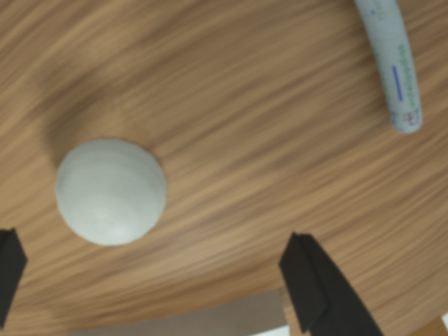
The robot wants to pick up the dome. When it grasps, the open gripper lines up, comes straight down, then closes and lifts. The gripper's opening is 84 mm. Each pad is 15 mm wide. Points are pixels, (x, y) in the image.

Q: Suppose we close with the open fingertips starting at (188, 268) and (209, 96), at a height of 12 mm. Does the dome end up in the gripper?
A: No
